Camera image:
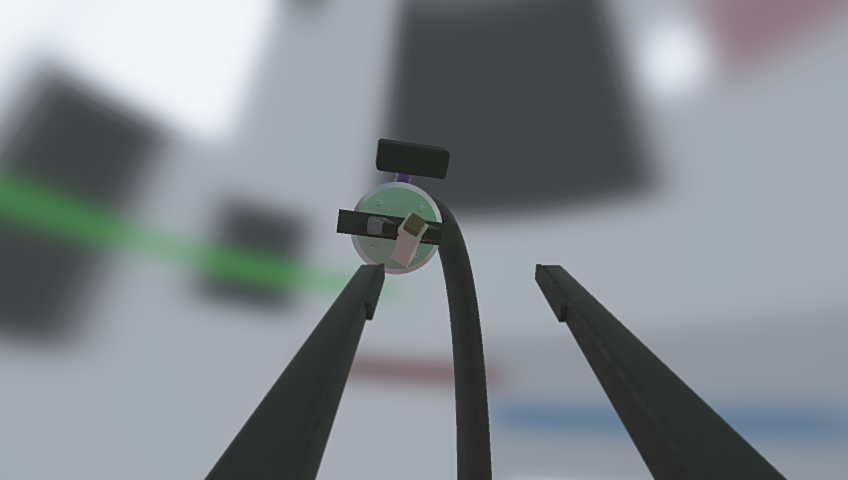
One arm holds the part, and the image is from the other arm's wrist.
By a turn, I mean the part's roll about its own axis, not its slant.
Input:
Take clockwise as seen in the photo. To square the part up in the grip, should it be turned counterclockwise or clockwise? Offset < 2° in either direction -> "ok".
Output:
counterclockwise
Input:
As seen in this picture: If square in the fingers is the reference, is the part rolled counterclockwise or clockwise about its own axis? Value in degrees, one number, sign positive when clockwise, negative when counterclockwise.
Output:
+27
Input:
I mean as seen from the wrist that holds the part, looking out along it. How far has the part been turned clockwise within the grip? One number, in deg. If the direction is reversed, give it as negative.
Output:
-27
